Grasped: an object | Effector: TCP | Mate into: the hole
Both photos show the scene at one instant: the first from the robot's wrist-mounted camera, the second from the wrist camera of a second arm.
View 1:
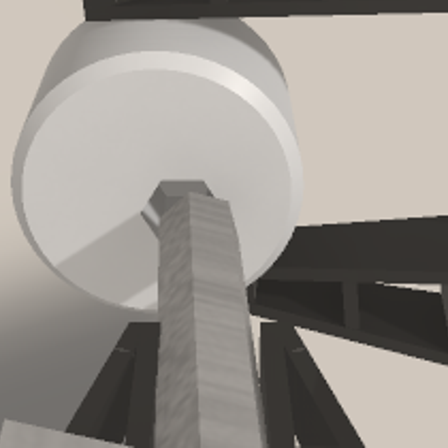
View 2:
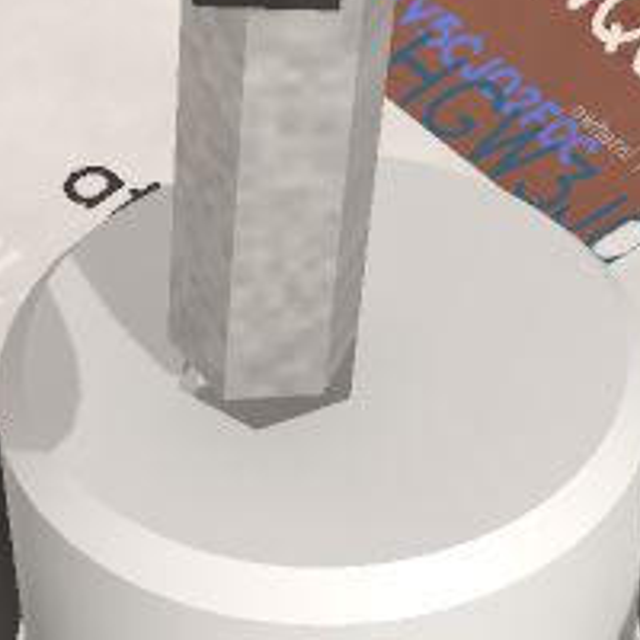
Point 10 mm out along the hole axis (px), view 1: (180, 263)
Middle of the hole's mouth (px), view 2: (270, 358)
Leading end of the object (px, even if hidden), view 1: (198, 226)
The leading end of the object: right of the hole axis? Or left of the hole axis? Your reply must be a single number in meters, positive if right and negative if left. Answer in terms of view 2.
-0.0003
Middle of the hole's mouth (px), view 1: (182, 213)
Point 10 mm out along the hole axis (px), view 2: (264, 194)
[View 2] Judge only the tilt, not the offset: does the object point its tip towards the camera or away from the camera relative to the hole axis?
Away
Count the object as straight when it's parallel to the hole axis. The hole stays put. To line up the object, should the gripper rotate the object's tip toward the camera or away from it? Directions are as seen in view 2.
Rotate the tip 3° toward the camera.
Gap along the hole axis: 0.0027 m
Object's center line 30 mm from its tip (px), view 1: (209, 392)
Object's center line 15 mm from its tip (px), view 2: (282, 87)
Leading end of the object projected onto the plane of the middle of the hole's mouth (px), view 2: (264, 385)
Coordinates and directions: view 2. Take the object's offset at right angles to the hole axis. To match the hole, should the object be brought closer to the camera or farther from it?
Farther
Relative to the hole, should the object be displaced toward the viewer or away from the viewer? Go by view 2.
Away from the viewer
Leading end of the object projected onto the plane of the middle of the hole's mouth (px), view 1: (199, 213)
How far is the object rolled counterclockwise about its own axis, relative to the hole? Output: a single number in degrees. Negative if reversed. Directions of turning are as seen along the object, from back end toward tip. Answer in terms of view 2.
-16
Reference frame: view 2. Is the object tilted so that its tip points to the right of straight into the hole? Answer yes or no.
no
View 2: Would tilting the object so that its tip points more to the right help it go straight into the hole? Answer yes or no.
yes
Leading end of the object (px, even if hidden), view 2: (263, 342)
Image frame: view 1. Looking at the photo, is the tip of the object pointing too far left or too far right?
It's pointing too far left.
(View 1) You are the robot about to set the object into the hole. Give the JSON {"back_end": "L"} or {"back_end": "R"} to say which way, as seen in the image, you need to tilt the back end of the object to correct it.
{"back_end": "L"}
